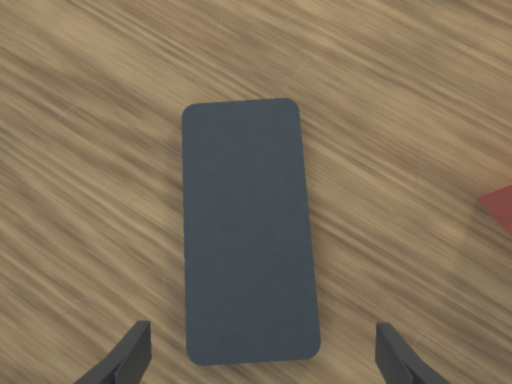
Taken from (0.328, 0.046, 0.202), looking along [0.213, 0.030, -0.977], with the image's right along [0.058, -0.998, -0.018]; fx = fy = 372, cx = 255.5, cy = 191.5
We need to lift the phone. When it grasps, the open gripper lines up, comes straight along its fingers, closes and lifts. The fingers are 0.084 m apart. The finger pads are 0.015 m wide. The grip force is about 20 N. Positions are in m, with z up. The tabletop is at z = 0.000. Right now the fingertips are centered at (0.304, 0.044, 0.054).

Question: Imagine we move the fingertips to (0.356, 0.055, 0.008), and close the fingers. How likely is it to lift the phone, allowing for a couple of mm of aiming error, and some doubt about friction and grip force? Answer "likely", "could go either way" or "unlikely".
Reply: likely

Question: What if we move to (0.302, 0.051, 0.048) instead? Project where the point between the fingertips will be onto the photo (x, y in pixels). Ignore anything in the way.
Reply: (246, 342)

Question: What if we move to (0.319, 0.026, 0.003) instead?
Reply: (300, 294)

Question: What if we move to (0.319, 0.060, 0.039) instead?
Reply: (227, 295)

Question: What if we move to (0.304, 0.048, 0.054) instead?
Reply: (254, 340)

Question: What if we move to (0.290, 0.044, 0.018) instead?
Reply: (261, 358)
